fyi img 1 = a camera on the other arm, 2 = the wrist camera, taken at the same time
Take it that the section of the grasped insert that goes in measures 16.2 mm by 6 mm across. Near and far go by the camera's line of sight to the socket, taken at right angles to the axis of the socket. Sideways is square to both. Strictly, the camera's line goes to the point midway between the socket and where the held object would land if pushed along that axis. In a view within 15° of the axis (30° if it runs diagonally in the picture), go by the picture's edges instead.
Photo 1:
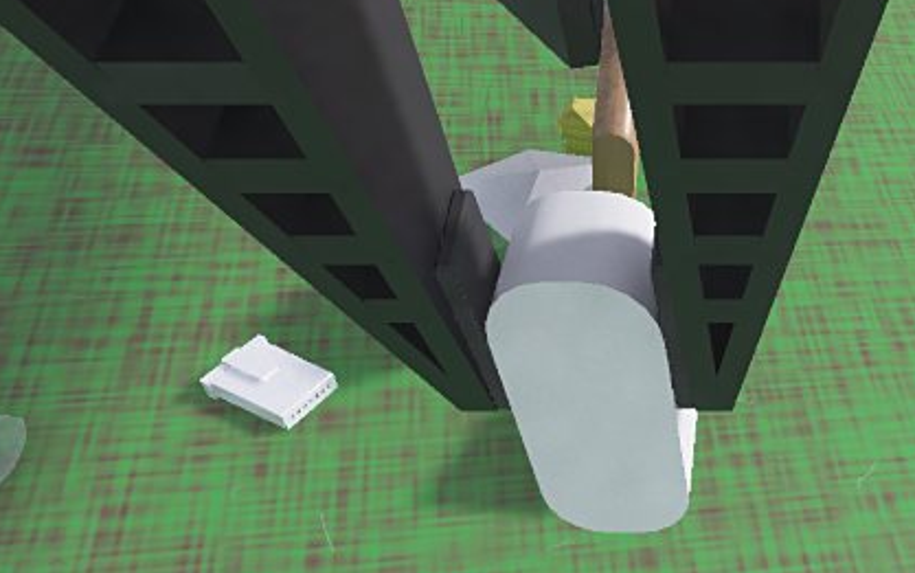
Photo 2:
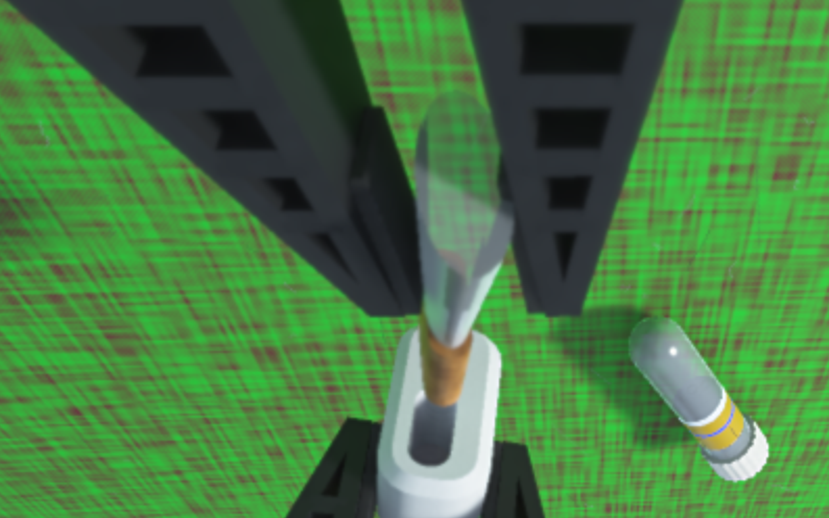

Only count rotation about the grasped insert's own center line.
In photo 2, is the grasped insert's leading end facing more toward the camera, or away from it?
Away
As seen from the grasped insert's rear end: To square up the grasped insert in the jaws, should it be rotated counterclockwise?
No
